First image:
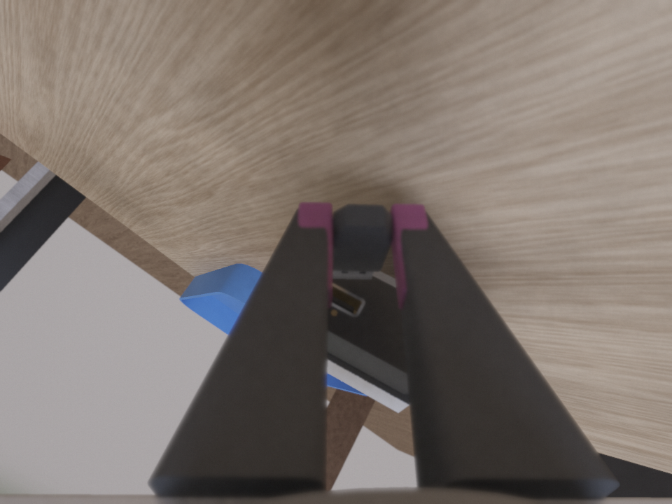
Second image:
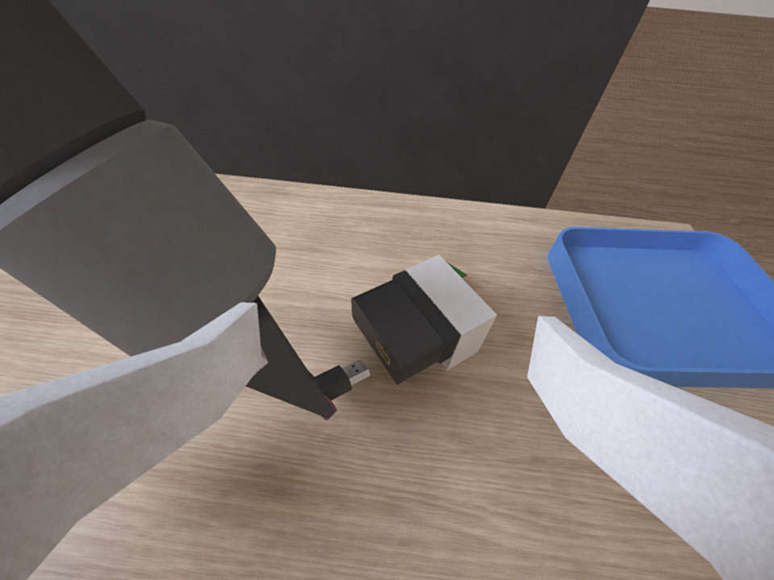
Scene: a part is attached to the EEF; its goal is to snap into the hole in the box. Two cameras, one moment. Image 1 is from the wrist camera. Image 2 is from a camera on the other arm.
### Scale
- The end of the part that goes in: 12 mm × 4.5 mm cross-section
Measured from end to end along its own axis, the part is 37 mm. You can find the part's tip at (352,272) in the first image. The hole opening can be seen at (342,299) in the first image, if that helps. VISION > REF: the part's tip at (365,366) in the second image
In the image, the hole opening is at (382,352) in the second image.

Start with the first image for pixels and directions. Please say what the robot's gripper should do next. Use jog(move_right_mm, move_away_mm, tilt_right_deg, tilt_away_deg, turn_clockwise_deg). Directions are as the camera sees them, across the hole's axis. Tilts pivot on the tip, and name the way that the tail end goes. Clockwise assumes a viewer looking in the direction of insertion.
jog(-1.8, -5.3, -1, 1, 28)

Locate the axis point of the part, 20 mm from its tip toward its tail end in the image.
(358,245)

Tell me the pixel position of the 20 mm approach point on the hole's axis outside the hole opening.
(345,276)

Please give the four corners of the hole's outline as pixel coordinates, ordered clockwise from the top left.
(328,284), (362,301), (355,315), (321,296)

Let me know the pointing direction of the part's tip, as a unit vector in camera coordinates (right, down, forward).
[-0.05, 0.40, 0.91]

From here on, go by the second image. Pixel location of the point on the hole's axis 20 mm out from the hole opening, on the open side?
(351,369)

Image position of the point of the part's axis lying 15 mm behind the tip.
(340,379)

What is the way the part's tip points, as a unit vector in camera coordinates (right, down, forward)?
[0.86, -0.37, 0.35]

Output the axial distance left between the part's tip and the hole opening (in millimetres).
11.3

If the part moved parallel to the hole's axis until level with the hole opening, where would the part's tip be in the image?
(382,357)

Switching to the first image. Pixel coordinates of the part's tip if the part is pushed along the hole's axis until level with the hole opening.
(349,285)

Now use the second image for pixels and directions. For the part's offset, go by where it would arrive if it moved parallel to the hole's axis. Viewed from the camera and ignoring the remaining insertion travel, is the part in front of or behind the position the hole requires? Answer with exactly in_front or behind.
behind

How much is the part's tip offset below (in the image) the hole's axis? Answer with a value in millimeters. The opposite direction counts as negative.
2.3

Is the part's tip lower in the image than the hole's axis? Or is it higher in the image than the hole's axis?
lower
